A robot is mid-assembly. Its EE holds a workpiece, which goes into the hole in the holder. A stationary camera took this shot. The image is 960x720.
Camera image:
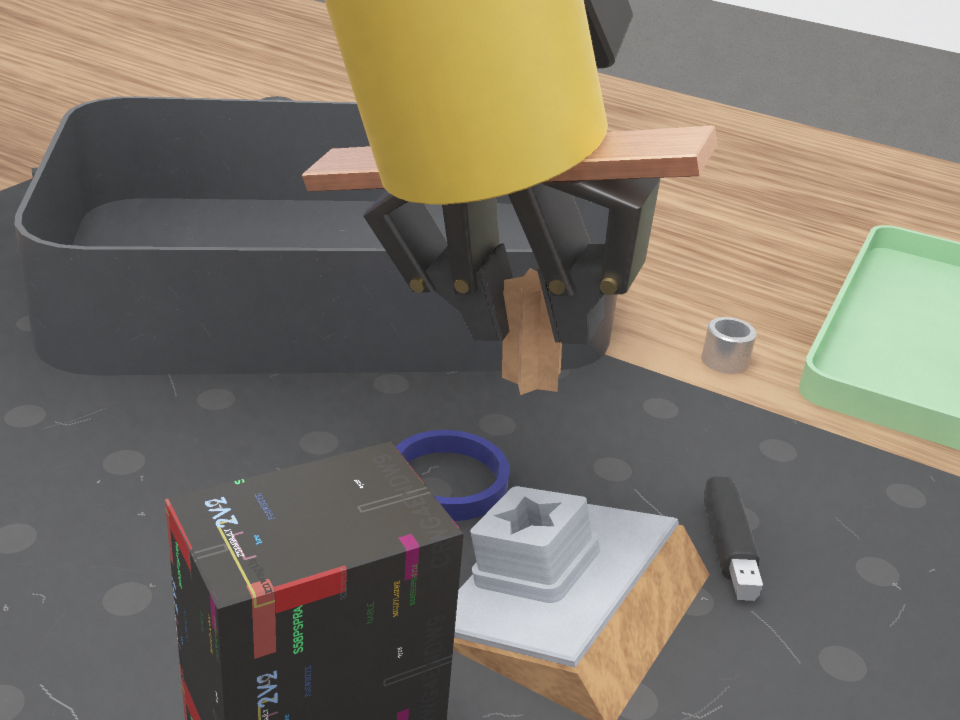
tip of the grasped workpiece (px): x=533, y=380
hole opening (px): x=528, y=514
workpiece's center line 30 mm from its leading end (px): x=536, y=292
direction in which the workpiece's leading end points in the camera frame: [-0.01, 0.87, 0.50]
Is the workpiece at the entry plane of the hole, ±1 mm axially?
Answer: no
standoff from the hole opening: 42.5 mm
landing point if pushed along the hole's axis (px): x=553, y=498
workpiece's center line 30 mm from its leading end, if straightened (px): x=518, y=289
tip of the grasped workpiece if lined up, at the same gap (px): x=507, y=394
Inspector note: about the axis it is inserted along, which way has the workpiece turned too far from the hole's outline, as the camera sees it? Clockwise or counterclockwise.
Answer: counterclockwise
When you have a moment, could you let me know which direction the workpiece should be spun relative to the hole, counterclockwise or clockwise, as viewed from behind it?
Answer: Clockwise
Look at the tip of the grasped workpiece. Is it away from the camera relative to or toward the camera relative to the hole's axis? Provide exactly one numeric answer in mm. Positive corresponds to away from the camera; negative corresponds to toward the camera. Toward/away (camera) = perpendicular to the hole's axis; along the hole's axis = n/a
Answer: 7.2
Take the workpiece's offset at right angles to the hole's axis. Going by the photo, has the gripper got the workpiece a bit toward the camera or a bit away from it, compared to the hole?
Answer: A bit away from the camera, 7.2 mm.
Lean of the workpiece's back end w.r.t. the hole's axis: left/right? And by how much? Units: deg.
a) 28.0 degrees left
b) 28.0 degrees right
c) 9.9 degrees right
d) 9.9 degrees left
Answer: c
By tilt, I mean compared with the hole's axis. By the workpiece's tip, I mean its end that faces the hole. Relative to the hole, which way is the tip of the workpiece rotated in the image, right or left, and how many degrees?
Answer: Left, 9.9 degrees
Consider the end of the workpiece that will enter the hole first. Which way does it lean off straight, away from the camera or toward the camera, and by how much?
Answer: Away from the camera, 7.2°
